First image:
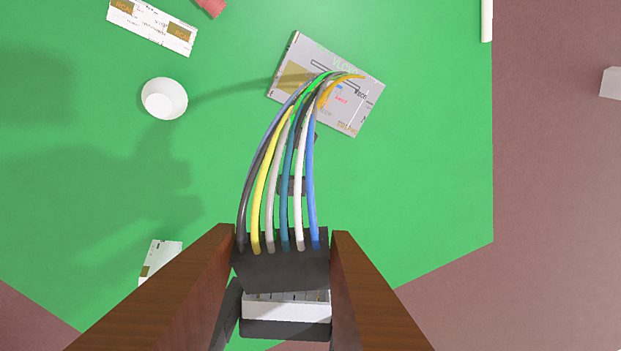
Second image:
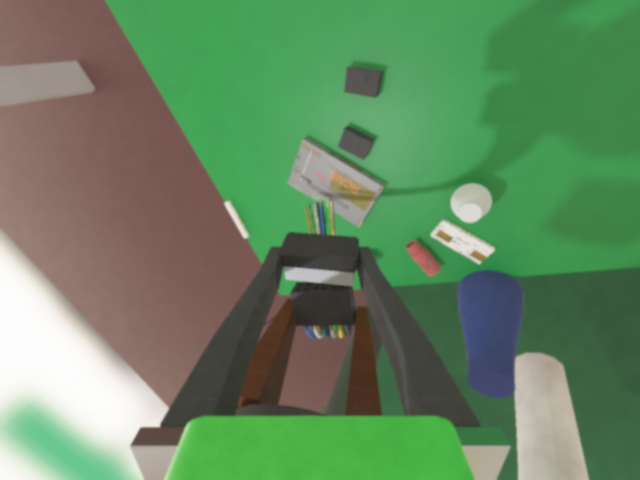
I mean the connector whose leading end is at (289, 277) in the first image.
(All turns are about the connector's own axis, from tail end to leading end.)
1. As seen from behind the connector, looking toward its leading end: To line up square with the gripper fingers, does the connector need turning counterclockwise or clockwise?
clockwise
